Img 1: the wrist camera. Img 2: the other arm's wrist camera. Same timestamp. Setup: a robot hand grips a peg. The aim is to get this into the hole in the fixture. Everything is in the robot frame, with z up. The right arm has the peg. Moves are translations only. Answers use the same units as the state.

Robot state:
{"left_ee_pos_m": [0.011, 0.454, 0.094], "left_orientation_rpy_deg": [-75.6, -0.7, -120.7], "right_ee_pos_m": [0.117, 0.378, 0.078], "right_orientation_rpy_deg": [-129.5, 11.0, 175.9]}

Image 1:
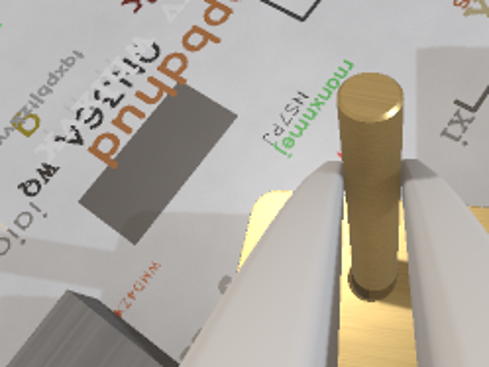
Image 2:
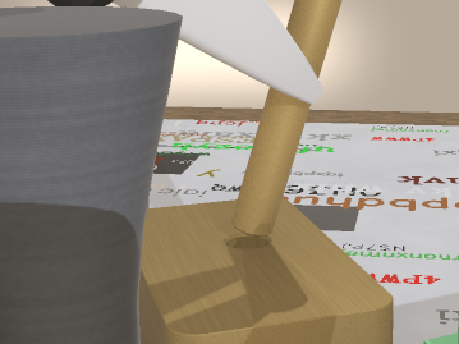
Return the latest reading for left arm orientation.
[-75.6, -0.7, -120.7]
